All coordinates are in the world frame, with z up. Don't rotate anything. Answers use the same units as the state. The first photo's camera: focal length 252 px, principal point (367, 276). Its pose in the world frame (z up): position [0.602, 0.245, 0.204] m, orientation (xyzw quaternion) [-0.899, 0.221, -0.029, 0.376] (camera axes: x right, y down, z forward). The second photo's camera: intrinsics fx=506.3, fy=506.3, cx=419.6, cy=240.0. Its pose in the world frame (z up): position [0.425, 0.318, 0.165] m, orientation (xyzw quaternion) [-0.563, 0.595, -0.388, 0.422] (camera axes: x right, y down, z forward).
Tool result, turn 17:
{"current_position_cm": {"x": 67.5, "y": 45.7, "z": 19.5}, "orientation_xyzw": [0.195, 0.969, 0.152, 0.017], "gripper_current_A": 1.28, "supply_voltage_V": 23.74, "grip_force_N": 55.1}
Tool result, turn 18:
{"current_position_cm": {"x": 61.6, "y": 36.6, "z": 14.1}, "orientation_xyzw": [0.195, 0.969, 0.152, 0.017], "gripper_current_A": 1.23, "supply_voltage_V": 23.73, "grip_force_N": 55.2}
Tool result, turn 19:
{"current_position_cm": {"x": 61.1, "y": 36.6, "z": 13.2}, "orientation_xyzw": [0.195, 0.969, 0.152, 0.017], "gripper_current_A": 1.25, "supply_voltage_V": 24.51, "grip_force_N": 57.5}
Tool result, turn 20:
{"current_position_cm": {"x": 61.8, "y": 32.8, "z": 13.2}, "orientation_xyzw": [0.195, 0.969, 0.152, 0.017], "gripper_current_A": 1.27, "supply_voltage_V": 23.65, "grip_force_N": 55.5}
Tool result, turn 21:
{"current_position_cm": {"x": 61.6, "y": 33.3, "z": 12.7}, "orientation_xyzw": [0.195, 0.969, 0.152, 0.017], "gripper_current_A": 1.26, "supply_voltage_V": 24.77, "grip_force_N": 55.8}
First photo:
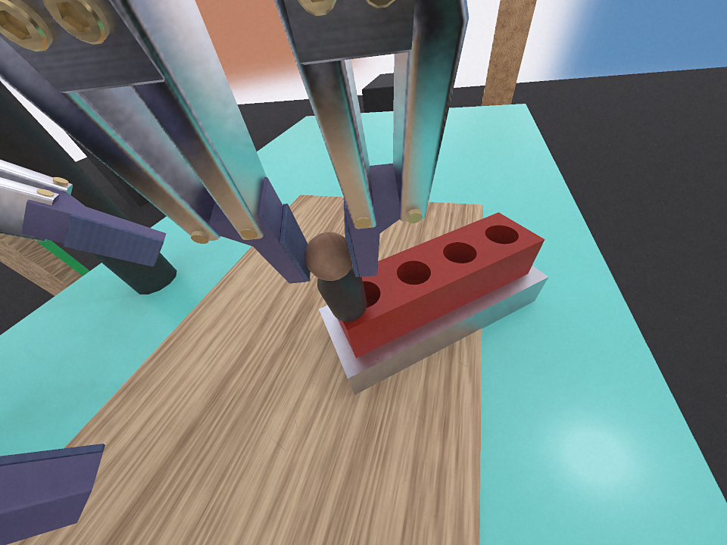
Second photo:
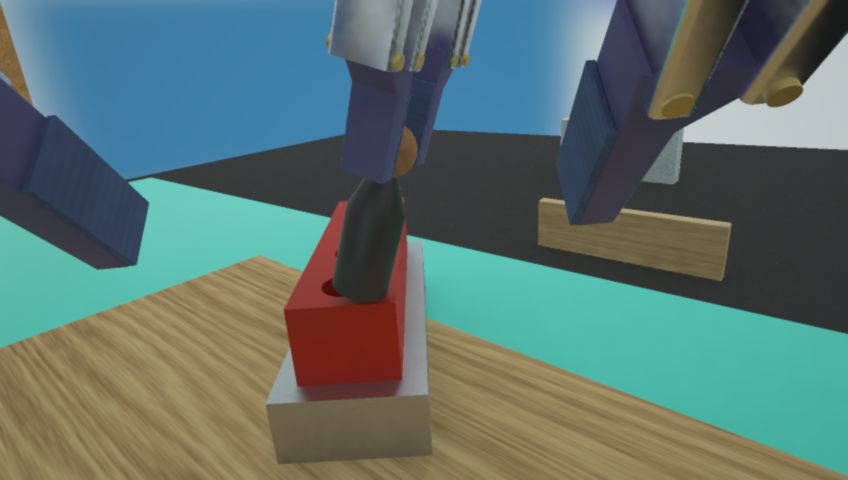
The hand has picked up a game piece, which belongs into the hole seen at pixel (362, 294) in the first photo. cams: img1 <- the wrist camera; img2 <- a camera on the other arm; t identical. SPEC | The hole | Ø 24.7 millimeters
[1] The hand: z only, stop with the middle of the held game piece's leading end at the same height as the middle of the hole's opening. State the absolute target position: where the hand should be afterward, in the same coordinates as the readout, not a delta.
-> {"x": 61.6, "y": 33.3, "z": 12.3}
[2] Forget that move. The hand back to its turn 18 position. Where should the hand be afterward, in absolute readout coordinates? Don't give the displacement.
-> {"x": 61.6, "y": 36.6, "z": 14.1}
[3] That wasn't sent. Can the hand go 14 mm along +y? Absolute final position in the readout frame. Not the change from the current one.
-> {"x": 61.6, "y": 34.7, "z": 12.7}
